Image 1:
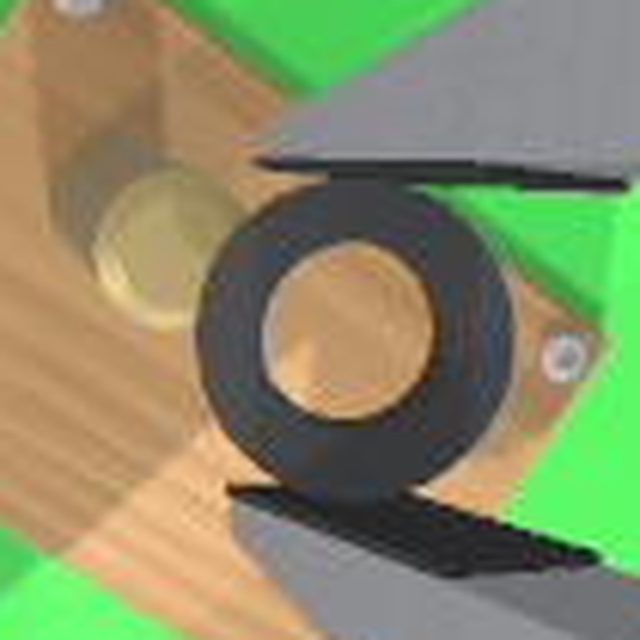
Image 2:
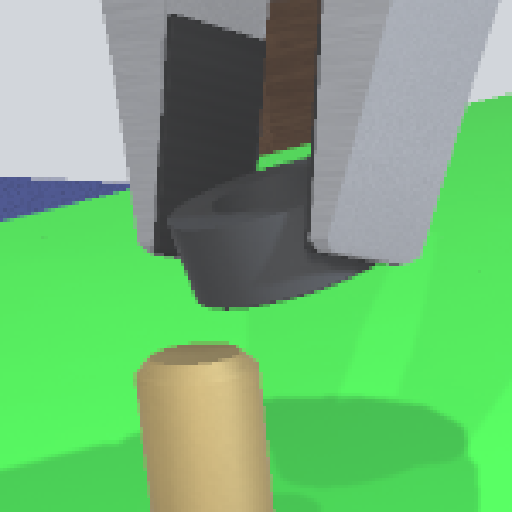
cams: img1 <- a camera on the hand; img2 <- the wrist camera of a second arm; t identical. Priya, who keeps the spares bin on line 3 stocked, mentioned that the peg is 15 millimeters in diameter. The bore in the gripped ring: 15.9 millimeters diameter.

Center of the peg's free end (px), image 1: (179, 253)
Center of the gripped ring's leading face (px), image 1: (344, 329)
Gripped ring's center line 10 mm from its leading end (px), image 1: (356, 338)
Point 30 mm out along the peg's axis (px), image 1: (257, 314)
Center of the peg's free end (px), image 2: (195, 353)
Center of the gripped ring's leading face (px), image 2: (299, 267)
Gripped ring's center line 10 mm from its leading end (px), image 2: (274, 191)
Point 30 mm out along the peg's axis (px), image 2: (167, 104)
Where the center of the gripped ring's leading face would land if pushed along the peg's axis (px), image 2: (305, 334)
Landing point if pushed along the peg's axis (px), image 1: (318, 311)
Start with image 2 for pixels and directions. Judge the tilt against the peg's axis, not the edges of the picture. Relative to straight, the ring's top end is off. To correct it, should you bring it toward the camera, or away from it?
away
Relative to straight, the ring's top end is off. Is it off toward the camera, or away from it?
toward
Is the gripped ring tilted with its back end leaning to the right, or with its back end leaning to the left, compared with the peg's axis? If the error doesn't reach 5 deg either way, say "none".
Left
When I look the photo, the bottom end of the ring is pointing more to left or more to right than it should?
right
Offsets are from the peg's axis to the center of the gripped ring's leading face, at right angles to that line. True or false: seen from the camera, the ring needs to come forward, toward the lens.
True
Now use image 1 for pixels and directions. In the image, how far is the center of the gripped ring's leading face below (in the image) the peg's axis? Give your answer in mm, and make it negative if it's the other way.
6.2
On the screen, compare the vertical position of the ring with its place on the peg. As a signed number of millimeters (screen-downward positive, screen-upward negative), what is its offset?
+6.2 mm
